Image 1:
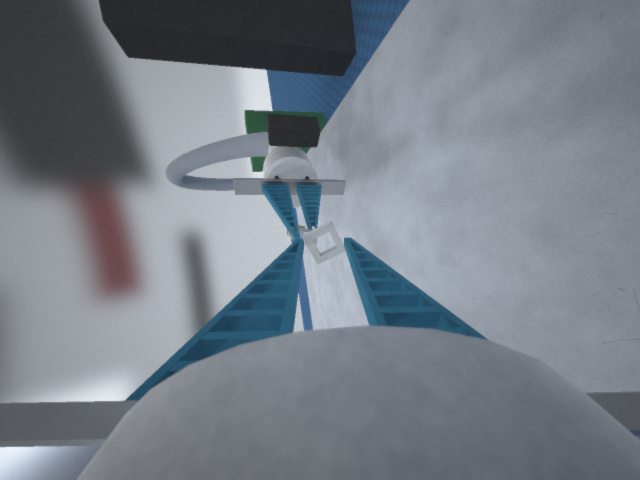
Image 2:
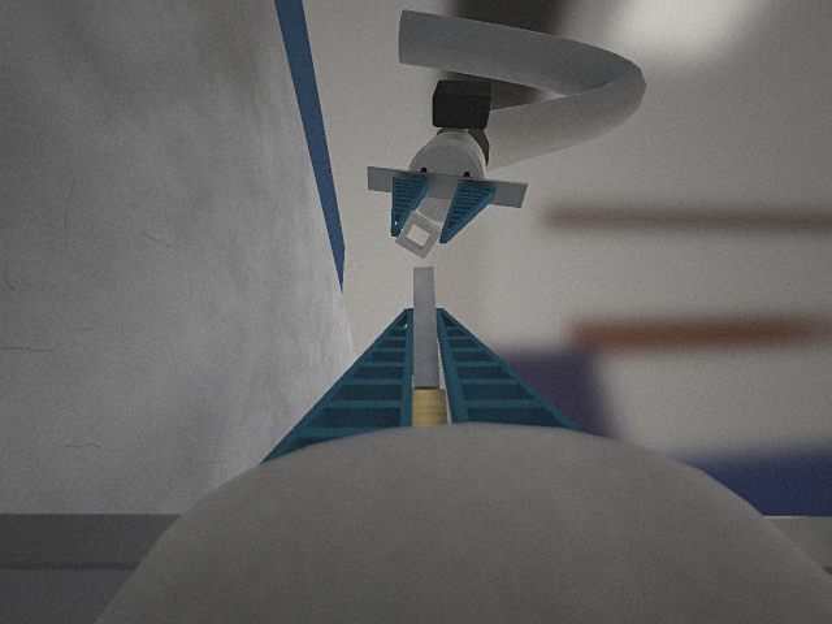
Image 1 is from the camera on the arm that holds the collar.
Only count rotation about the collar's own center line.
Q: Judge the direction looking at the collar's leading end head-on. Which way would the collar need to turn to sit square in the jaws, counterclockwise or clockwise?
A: Counterclockwise

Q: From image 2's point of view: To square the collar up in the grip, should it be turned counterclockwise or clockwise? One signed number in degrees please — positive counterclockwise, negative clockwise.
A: 26

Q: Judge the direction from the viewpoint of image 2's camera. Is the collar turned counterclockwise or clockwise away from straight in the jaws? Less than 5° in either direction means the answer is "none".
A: Clockwise

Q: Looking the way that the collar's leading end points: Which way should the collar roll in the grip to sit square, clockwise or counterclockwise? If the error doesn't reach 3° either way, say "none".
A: Clockwise
